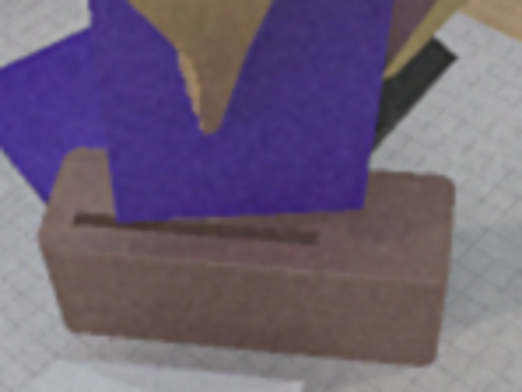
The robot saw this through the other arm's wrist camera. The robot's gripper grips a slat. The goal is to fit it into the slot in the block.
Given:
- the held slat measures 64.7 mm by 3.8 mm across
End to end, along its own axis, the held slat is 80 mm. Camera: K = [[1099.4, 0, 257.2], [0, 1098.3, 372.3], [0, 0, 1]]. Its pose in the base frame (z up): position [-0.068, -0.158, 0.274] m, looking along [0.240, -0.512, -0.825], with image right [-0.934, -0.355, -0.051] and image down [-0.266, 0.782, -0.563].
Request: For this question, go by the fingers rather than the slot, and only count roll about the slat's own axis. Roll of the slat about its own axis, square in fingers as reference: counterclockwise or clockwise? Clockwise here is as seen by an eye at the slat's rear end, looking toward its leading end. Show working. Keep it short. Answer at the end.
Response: Across its leading end, its midline runs from (116, 217) to (361, 205)
Square in the fingers, that would run from (122, 245) to (351, 178)
So it's rolled about 17° clockwise
Answer: clockwise

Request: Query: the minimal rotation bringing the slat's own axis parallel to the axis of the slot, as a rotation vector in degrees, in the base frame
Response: [-1, 4, 0]

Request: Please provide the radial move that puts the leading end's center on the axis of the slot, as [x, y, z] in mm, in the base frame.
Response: [10.6, 6.9, 0.0]

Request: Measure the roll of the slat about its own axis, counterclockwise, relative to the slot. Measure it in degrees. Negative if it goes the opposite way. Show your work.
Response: Across its leading end, its midline runs from (116, 217) to (361, 205)
Matched to the slot, that would run from (119, 195) to (362, 227)
So it's rolled about 14° counterclockwise
Answer: 14

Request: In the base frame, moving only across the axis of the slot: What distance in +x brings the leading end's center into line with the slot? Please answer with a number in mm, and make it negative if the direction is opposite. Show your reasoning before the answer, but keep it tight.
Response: Move right ≈ -12.5 mm, along [-0.89, -0.46, 0.00]
Move away from the camera ≈ -1.3 mm, along [0.46, -0.89, 0.00]
x: -12.5 × -0.89 + -1.3 × 0.46 = 10.5 mm
Answer: 10.5

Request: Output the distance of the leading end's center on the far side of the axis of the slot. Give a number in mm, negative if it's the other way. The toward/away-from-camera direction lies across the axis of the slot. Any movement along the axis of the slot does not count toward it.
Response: 1.3

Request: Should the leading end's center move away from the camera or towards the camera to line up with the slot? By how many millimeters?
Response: towards, 1.3 mm

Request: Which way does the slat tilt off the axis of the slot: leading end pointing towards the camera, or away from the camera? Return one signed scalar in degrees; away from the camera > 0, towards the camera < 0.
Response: 1

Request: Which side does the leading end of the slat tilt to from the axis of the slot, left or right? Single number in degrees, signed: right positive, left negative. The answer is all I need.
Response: -4

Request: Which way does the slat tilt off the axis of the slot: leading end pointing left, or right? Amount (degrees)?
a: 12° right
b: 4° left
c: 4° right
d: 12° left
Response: b
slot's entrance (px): (193, 228)
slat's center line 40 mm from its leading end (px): (241, 94)
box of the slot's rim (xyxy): [71, 211, 318, 245]
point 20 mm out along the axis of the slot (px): (185, 174)
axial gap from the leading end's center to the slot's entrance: 3.0 mm
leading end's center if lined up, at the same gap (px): (192, 220)
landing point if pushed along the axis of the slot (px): (240, 219)
